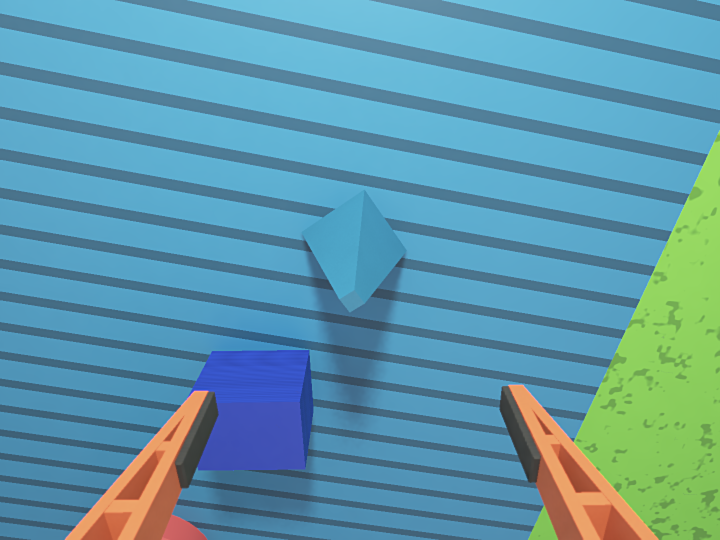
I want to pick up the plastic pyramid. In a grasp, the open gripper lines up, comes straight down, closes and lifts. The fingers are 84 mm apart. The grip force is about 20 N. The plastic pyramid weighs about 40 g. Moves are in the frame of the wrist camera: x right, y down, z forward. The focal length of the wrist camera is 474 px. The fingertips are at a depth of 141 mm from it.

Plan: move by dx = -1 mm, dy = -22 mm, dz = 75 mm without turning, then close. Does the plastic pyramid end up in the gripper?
No.

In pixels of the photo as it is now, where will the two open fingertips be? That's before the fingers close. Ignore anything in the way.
[264, 307] and [448, 303]

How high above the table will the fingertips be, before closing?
42 mm

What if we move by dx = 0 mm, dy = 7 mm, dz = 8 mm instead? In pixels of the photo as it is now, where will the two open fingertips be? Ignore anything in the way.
[225, 416] and [492, 411]

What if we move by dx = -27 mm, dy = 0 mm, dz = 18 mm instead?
[154, 387] and [404, 382]

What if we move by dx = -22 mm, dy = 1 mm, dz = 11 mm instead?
[159, 397] and [420, 392]

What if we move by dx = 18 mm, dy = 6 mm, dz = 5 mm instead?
[279, 418] and [553, 413]

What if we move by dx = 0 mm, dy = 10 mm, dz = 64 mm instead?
[261, 384] and [456, 380]

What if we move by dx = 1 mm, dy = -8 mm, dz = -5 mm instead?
[215, 380] and [509, 374]

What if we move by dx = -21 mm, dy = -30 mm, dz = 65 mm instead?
[214, 292] and [407, 288]
